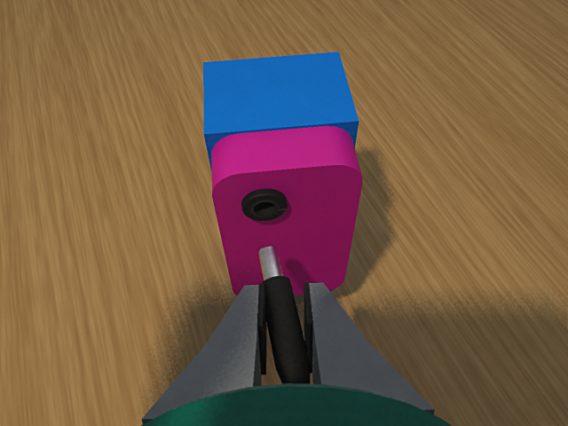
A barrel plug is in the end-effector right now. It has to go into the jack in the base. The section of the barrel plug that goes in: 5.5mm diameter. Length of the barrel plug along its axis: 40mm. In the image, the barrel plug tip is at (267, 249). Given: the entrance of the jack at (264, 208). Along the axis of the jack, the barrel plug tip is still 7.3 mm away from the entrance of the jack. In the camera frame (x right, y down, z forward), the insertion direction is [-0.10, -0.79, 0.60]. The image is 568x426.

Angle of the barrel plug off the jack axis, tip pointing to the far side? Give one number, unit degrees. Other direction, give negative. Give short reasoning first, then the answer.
If it were straight, the barrel plug would be seen about 58° from end-on
It's seen about 61° from end-on
Its rear end leans 61 - 58 = 3° to the far side, so its tip points to the near side
Final answer: -3
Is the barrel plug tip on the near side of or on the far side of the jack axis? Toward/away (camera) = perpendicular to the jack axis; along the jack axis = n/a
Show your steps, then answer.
Tip at (267, 249), jack at (264, 208)
Gap along the axis ≈ 7.3 mm
Pushed straight in, it lands at (265, 228)
Its miss has a component of 19.2 px to the far side
Scale that way ≈ 2.02 px/mm
Offset = 19.2 / 2.02 = 9.5 mm
Final answer: far side
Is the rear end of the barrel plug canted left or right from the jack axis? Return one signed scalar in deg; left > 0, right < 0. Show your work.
Tip at (267, 249)
30 mm back along its center line: (289, 351)
If it were straight, that would be at (277, 352)
The difference has a component of 12.3 px right
At about 4.03 px/mm, that's 12.3 / 4.03 = 3.1 mm
Its rear end leans asin(3.1 / 30) = 6° that way, so its tip points left
Final answer: -6
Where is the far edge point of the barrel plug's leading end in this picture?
(267, 252)
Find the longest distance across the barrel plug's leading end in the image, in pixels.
13
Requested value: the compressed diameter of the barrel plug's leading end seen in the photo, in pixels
7
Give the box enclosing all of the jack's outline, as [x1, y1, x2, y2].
[253, 201, 275, 215]
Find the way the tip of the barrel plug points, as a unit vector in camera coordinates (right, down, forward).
[-0.20, -0.80, 0.56]
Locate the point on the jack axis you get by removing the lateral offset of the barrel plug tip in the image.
(267, 230)
